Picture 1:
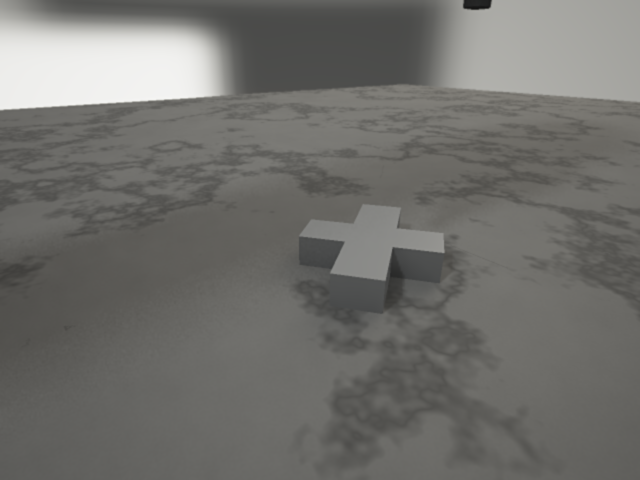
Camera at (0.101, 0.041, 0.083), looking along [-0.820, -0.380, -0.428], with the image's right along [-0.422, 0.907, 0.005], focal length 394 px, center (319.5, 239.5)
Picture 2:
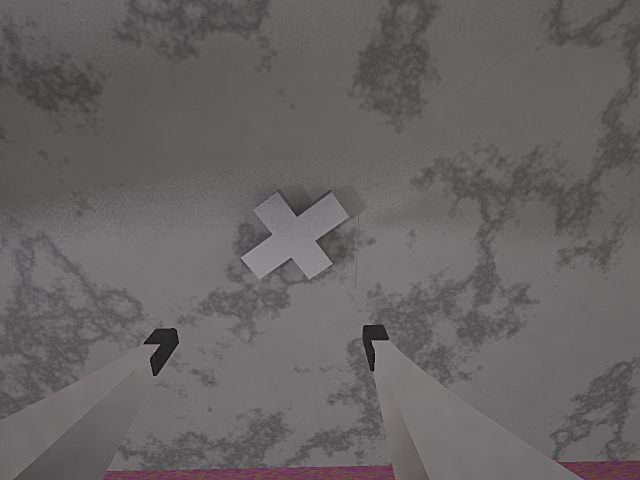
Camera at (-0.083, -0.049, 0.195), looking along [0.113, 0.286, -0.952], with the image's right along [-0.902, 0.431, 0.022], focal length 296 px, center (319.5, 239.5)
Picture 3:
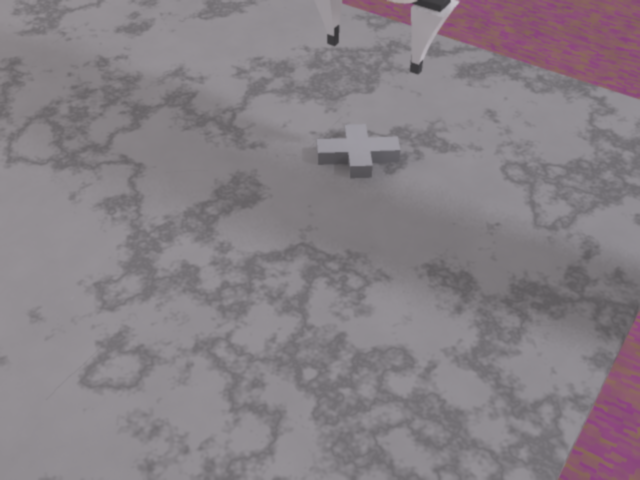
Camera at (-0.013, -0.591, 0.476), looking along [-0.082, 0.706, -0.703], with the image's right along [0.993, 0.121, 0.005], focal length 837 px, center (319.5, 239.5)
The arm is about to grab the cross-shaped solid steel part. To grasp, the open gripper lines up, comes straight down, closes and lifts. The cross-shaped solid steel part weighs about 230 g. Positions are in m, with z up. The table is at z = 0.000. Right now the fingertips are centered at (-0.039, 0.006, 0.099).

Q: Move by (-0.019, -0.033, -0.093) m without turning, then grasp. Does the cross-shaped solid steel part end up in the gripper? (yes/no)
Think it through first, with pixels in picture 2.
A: Open fingertips: (236, 195) and (346, 194)
Their height above the table: 0.006 m
Way in: clear.
The fingers overlap it by 0.008 m from their tips.
They only catch its edge, so the first finger pushes it aside.
Answer: no
